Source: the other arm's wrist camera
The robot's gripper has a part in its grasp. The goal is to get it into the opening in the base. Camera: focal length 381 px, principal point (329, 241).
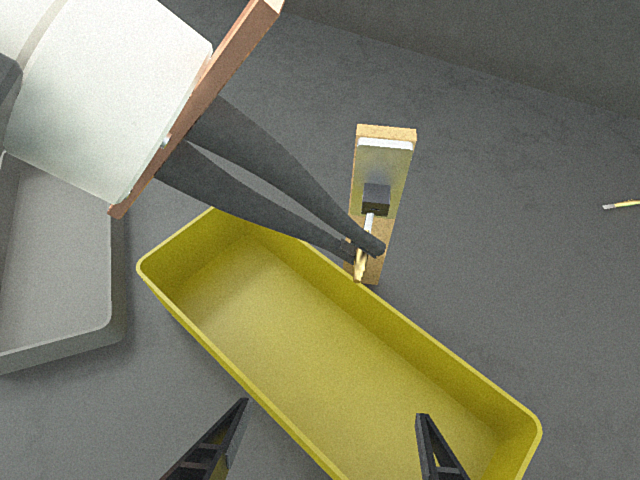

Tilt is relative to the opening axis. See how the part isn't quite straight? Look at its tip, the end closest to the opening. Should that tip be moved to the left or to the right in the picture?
Left
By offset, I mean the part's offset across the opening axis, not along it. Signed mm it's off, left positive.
3 mm
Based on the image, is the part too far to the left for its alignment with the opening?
Yes
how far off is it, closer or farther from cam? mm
closer, 6 mm
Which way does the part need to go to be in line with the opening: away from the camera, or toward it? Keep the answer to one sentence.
It needs to go away from the camera.
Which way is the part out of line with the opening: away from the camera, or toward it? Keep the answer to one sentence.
It is out of line toward the camera.
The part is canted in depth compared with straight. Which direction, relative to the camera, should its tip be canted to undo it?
Toward the camera
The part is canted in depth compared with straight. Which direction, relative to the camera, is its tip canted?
Away from the camera
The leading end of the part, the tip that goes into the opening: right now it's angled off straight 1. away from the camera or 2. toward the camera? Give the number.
1
